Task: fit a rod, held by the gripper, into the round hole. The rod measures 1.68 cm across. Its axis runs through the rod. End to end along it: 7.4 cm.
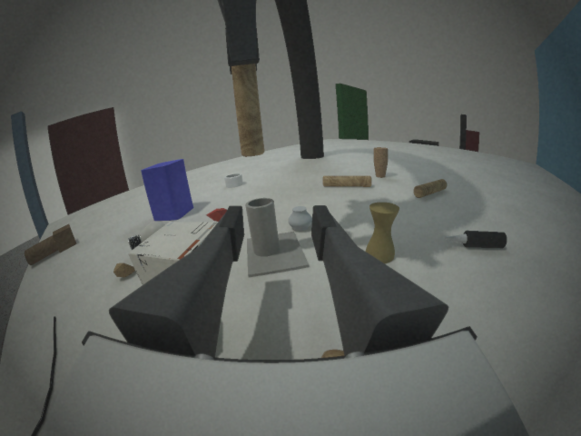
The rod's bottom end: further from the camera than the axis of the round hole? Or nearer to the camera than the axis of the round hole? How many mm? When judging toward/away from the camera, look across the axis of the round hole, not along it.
Hard to tell from this view: somewhere between 7.0 mm nearer and 4.0 mm further. A closer look or another angle would help.
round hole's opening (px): (259, 202)
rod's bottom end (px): (253, 155)
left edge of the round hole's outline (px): (247, 204)
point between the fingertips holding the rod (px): (243, 67)
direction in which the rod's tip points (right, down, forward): [0.09, 0.91, 0.40]
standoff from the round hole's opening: 36.1 mm
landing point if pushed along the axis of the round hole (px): (259, 202)
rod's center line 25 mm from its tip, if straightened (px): (249, 120)
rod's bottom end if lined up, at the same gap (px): (253, 155)
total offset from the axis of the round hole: 0.0 mm
